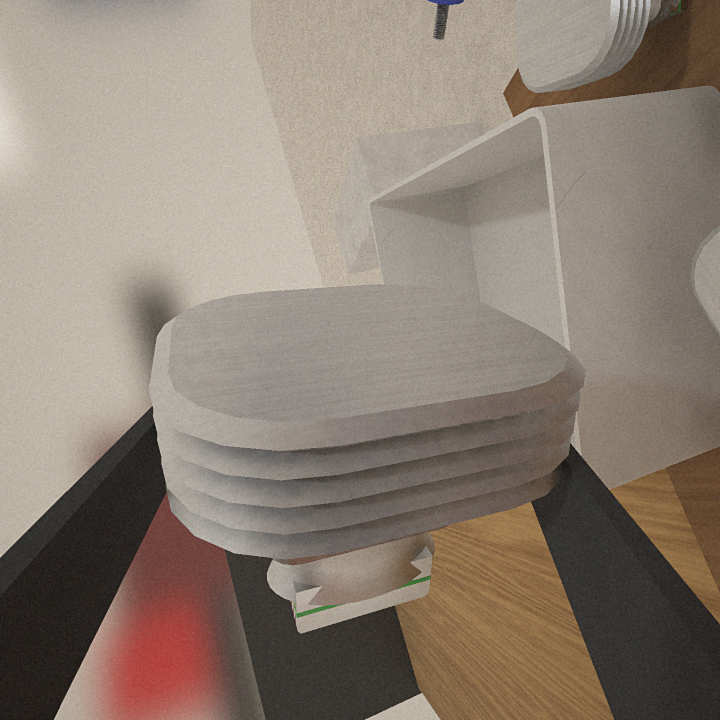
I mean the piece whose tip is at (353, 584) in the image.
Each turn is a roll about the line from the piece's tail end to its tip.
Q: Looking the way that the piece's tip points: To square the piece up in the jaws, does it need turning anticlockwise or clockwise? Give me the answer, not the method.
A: clockwise
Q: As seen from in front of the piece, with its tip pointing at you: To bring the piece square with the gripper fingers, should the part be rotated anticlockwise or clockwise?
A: anticlockwise
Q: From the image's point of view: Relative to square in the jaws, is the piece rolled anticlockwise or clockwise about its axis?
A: anticlockwise
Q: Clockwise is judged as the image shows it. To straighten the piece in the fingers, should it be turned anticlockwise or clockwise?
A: clockwise
